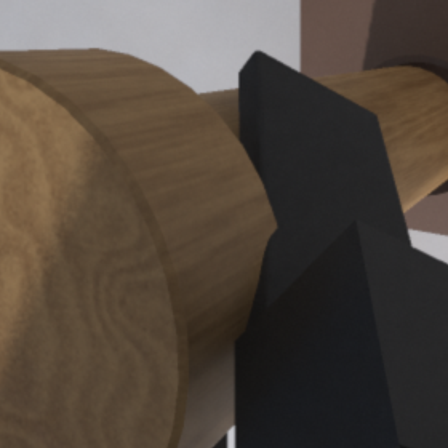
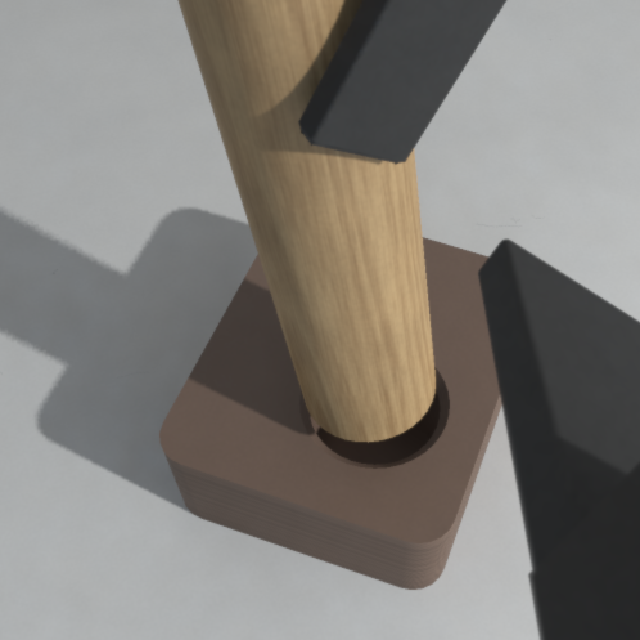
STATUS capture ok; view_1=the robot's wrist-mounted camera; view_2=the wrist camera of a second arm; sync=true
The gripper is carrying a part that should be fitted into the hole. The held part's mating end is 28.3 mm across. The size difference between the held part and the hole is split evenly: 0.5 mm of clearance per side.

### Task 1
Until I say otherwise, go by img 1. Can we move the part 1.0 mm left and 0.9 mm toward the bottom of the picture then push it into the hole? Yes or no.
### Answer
No. That move goes the wrong way. Tilt the part's tail end 8° toward the bottom of the picture, pivoting on its tip. Shift the part 1.0 mm right and 0.9 mm toward the bottom of the picture. Then slide it straight in.
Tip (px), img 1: [403, 130]
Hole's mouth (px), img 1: [416, 126]
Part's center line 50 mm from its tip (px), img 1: [315, 166]
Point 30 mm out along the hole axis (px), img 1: [374, 164]
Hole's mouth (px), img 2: [374, 401]
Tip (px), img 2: [369, 385]
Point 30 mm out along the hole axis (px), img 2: [376, 318]
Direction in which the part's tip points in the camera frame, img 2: [0.08, 0.51, 0.86]
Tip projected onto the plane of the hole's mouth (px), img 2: [369, 404]
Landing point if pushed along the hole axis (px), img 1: [412, 122]
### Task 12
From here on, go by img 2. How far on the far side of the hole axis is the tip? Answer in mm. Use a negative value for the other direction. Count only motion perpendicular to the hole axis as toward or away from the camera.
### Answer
-0.6
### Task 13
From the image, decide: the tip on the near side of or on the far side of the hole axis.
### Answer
Near side
